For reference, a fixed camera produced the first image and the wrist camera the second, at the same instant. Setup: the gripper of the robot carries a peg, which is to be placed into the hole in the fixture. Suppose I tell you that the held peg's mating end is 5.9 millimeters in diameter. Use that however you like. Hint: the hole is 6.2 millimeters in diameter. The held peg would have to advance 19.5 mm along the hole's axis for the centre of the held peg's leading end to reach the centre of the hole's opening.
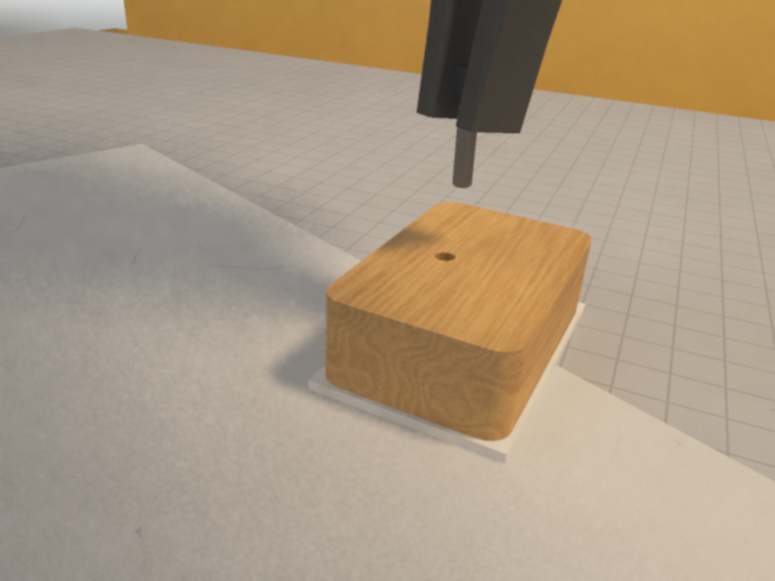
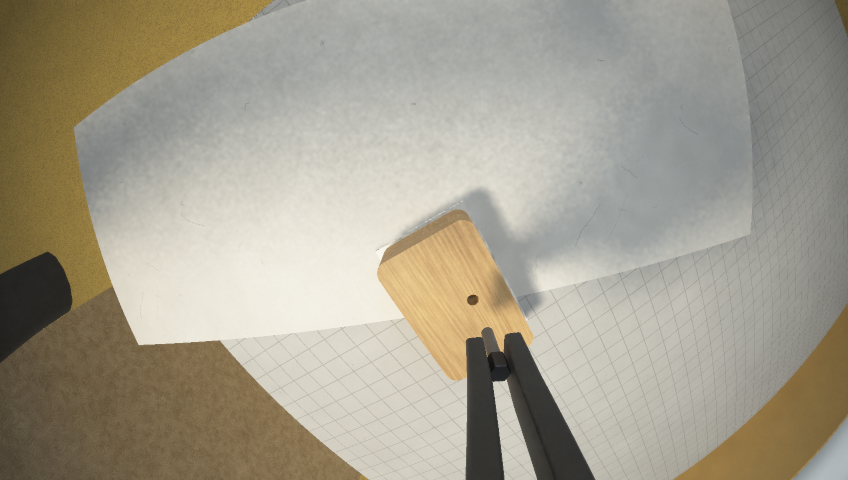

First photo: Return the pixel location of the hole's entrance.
(444, 255)
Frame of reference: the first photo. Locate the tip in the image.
(461, 185)
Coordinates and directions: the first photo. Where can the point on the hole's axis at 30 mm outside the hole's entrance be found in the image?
(454, 158)
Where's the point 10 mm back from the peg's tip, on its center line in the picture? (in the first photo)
(464, 152)
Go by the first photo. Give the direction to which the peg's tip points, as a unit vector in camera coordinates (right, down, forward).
[-0.03, 0.87, 0.50]
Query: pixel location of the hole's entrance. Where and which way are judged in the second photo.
(473, 300)
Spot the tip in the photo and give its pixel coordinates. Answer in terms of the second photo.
(487, 331)
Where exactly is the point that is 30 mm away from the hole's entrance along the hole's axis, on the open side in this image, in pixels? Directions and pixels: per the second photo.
(481, 329)
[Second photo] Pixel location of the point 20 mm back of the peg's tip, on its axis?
(494, 354)
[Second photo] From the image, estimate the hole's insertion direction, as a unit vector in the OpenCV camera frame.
[0.01, -0.28, 0.96]
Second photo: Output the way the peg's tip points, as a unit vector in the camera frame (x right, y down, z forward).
[0.01, -0.25, 0.97]
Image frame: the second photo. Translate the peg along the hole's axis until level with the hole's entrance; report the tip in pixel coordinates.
(481, 313)
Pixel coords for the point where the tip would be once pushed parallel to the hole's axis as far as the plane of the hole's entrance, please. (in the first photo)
(455, 244)
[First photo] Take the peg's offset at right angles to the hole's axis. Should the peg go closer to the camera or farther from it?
Closer
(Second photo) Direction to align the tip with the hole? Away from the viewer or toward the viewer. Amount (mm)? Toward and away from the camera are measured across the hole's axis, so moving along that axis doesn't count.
8.8 mm toward
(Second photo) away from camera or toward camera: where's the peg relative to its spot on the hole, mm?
away from camera, 8.8 mm
